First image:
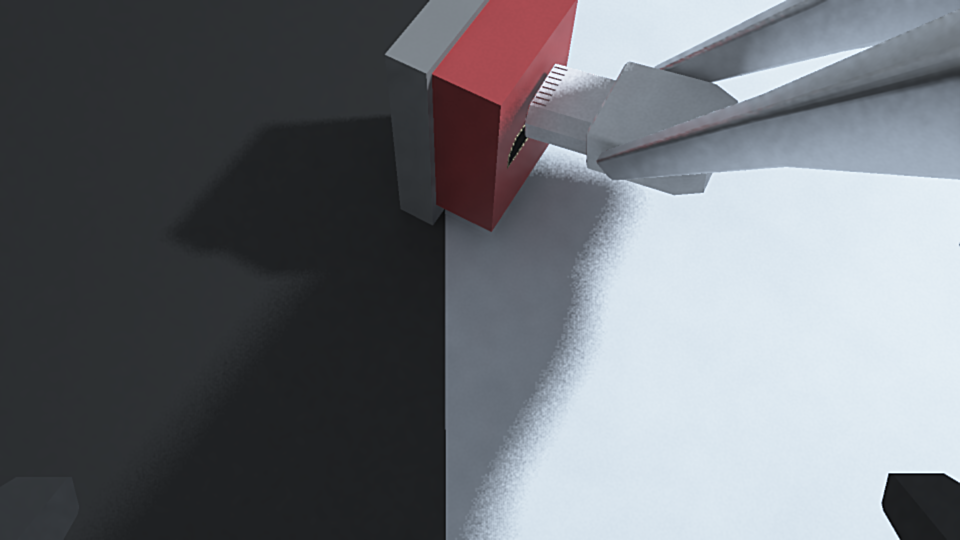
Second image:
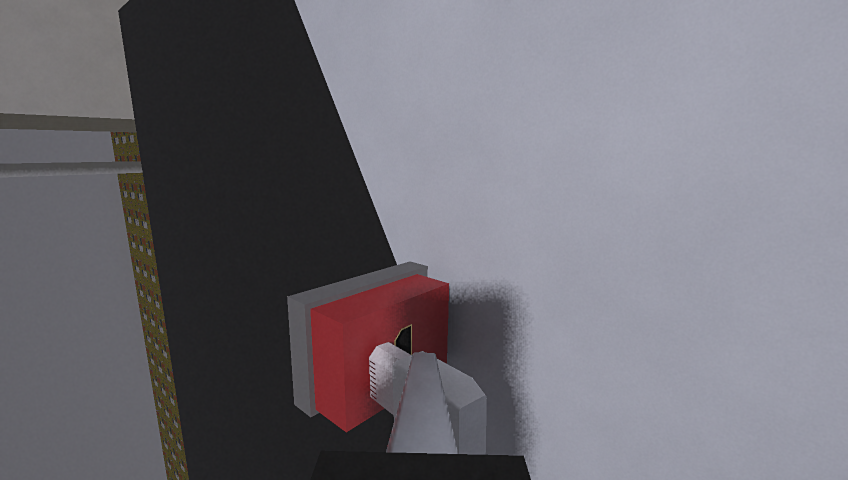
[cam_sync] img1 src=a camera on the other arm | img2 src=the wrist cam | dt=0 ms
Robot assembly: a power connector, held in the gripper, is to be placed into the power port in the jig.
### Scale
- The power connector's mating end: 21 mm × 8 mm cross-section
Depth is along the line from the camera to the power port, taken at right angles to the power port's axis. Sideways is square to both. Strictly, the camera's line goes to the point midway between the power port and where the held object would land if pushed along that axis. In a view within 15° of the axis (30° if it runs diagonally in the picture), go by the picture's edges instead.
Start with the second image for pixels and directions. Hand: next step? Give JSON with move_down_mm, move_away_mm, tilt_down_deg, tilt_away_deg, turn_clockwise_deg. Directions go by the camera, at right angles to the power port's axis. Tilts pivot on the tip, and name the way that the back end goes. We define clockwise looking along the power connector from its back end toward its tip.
{"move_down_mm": -9.3, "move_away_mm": 11.2, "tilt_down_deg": -3, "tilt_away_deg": 8, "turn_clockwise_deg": 0}
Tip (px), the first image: [542, 95]
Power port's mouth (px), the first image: [528, 128]
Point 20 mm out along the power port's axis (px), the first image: [597, 160]
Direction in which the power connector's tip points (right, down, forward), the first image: [-0.89, -0.33, 0.33]
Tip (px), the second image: [379, 373]
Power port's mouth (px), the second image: [403, 355]
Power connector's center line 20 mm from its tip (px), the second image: [415, 398]
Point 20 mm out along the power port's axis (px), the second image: [444, 375]
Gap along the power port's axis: 0.3 cm
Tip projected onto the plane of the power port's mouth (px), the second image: [374, 370]
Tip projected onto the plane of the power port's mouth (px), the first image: [532, 91]
